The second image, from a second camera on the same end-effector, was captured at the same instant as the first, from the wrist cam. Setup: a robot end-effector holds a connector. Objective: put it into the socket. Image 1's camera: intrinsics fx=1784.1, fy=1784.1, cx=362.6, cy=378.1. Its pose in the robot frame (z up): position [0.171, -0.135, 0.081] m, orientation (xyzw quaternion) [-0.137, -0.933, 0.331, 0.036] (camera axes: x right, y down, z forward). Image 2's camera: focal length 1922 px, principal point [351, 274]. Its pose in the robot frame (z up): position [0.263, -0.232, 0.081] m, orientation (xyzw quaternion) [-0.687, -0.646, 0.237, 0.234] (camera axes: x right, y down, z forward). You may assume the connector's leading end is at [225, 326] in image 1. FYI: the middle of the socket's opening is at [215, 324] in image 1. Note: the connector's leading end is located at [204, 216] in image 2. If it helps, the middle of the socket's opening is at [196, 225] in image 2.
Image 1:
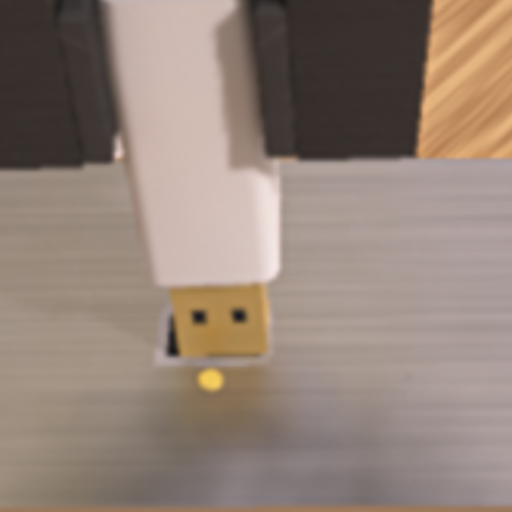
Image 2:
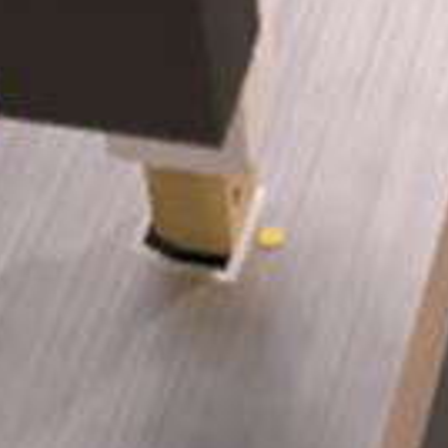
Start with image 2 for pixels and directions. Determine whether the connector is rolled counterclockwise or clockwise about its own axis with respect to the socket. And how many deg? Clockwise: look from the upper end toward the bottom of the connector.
counterclockwise, 2°

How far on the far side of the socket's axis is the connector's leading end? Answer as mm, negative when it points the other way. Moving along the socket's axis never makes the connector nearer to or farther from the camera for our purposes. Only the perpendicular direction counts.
1

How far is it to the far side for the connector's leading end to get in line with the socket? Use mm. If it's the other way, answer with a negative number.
-1

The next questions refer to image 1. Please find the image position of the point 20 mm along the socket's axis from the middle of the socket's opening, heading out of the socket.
[194, 168]

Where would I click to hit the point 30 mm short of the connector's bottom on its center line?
[193, 80]

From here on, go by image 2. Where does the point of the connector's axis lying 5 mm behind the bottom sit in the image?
[199, 177]

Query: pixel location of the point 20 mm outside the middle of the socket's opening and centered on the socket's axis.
[173, 57]

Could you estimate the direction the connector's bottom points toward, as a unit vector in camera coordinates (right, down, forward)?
[0.02, 0.62, 0.78]

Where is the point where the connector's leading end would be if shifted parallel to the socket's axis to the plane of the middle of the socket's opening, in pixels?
[204, 217]

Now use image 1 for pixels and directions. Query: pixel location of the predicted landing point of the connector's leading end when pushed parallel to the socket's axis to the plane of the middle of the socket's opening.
[226, 327]
